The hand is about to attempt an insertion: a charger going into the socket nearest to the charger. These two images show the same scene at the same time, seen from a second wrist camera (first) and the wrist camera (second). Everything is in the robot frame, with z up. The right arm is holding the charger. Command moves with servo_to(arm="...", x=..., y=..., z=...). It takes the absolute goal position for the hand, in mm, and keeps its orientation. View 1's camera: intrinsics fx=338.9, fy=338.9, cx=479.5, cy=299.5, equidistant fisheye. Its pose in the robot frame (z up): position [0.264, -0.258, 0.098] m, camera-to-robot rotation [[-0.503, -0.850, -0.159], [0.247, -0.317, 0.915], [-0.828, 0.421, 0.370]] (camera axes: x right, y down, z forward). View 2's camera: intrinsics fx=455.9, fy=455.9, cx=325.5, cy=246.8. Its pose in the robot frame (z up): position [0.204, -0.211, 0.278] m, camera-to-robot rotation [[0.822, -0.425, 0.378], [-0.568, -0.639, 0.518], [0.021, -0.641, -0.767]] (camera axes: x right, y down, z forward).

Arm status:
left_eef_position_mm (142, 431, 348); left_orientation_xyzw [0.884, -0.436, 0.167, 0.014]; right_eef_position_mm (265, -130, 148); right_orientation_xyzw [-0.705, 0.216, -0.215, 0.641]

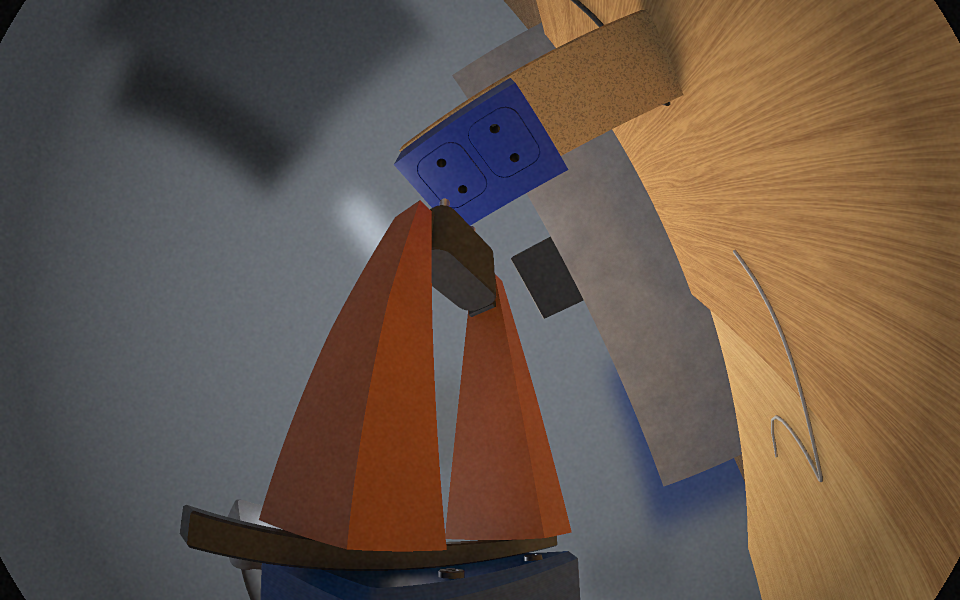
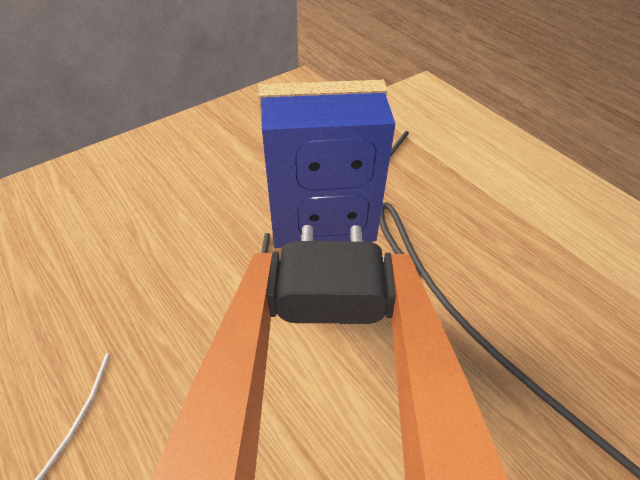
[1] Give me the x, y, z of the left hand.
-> (142, 431, 348)
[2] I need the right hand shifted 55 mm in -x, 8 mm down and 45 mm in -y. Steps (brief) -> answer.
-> Now at (265, -130, 148)
Move by (-55, -45, -8)
x: 265 - 55 = 210
y: -130 - 45 = -175
z: 148 - 8 = 140
So: servo_to(arm="right", x=210, y=-175, z=140)
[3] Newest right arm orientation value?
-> [-0.705, 0.216, -0.215, 0.641]
